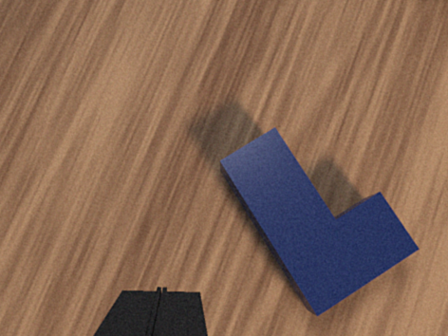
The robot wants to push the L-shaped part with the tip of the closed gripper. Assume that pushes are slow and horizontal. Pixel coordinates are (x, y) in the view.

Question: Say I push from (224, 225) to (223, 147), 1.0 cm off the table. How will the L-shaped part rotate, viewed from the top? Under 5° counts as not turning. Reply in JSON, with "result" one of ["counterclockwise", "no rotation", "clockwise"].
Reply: {"result": "clockwise"}
